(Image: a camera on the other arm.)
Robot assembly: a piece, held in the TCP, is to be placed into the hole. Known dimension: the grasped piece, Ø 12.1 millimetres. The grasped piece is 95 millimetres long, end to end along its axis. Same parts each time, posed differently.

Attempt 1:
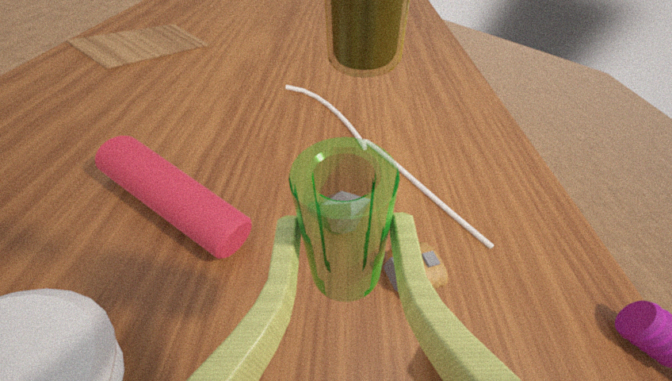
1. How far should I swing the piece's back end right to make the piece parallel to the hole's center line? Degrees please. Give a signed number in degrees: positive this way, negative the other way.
0

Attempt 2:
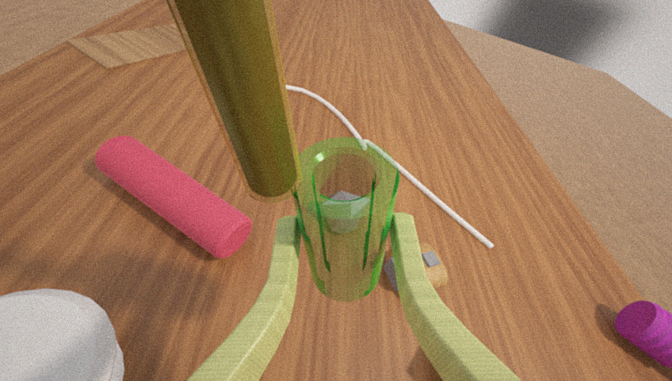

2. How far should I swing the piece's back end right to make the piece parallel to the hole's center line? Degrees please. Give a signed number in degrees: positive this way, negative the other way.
0

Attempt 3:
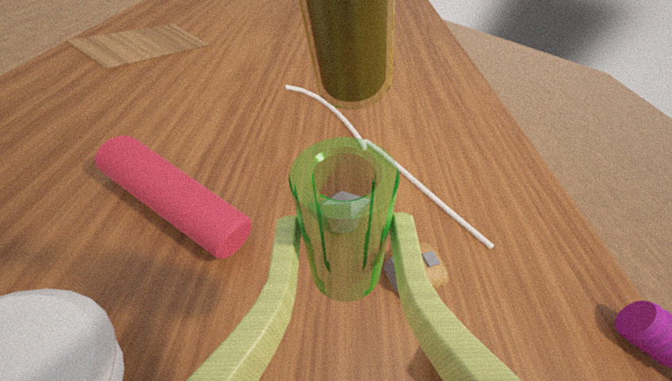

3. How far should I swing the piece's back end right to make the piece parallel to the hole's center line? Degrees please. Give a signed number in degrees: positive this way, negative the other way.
5

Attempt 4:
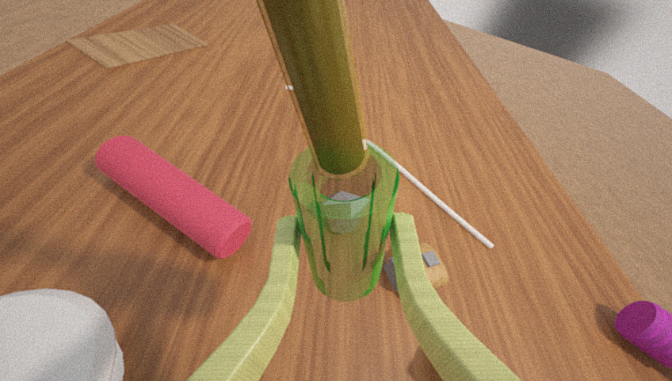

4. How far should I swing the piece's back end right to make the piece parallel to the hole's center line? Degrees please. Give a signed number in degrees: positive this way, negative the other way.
10

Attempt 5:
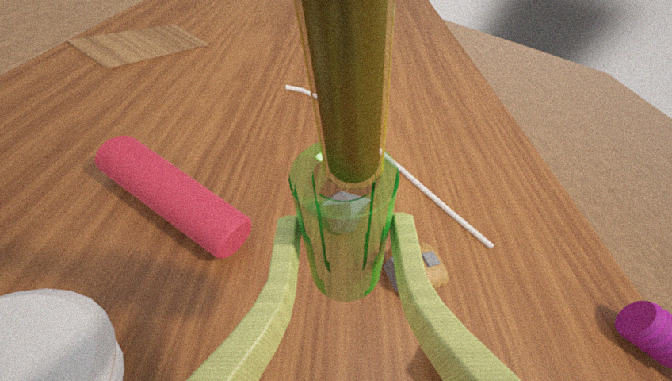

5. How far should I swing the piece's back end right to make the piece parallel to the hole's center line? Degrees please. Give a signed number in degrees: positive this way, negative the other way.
3

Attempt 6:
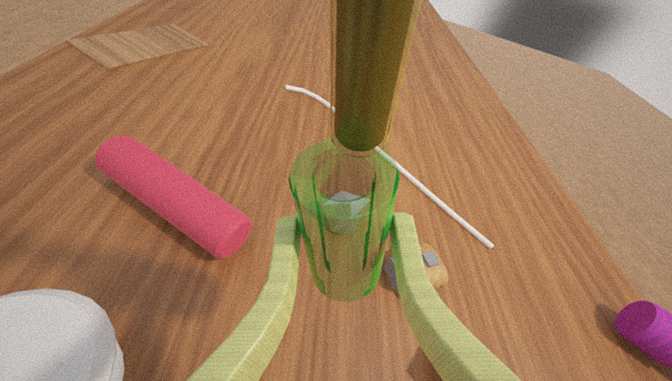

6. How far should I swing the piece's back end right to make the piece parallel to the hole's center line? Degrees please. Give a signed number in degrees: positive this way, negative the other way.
-3
